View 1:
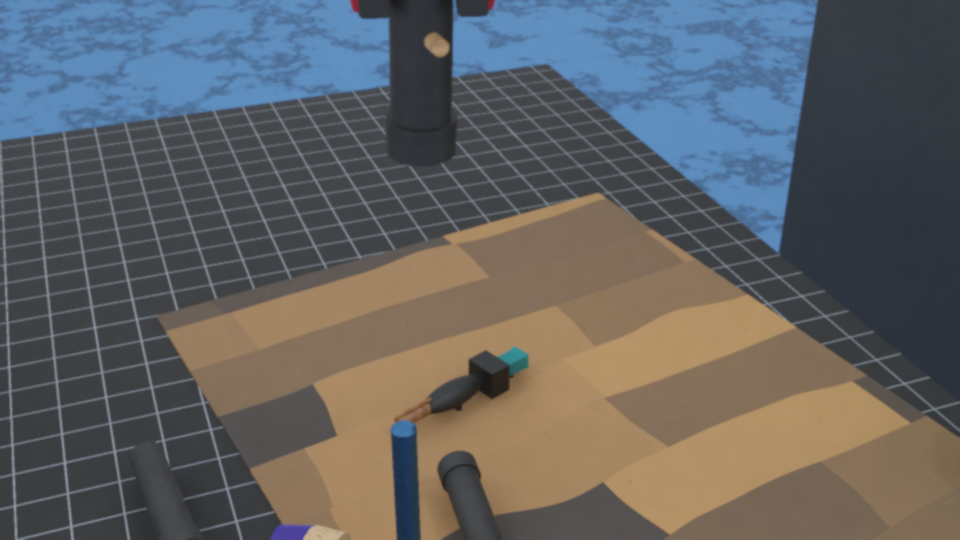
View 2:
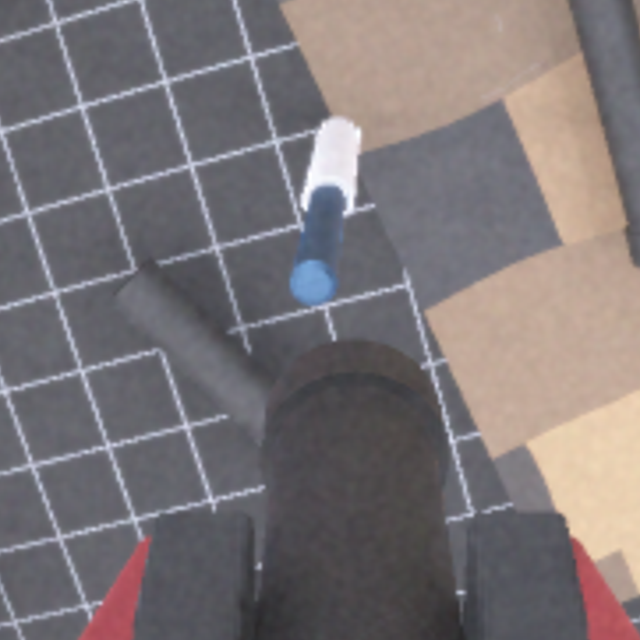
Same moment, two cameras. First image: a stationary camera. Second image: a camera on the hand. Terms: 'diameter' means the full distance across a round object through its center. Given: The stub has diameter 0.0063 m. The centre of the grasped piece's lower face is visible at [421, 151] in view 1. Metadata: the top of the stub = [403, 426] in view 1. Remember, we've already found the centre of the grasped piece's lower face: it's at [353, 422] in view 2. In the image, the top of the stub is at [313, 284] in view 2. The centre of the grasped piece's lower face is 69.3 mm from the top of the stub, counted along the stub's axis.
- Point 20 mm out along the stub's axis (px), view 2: [305, 328]
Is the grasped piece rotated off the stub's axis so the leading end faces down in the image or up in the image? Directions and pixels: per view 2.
Up
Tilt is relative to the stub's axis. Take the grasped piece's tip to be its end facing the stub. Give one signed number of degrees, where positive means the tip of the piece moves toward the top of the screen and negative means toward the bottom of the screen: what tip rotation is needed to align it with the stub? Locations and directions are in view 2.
-2
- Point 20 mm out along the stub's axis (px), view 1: [400, 358]
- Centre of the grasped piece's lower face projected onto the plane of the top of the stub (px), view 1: [429, 407]
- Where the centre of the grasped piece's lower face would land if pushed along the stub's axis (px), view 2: [363, 236]
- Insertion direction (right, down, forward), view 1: [0.00, 0.86, 0.51]
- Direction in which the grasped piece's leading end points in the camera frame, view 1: [-0.03, 0.84, 0.54]
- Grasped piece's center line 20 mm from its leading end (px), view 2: [356, 526]
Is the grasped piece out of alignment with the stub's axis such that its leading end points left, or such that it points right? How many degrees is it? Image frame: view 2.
Left, 1°
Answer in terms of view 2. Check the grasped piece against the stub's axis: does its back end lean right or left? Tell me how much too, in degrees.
Right, 1°
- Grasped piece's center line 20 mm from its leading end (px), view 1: [421, 63]
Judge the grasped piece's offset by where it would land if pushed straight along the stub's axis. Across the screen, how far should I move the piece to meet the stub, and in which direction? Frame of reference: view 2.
6.6 mm to the left
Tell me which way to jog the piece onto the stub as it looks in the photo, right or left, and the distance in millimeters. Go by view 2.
Left, 6.6 millimeters
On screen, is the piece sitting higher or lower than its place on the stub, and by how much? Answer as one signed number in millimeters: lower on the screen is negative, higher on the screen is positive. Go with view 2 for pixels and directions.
+6.6 mm
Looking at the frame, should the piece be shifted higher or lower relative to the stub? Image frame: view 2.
Lower
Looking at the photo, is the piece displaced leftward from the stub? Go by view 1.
No
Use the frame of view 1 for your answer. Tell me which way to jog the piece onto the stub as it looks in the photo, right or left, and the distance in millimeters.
Left, 6.4 millimeters
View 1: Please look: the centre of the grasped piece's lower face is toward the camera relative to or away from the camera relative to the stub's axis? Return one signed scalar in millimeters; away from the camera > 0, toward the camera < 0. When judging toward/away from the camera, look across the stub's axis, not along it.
6.7
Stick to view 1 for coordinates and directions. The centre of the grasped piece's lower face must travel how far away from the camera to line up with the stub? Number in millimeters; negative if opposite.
-6.7
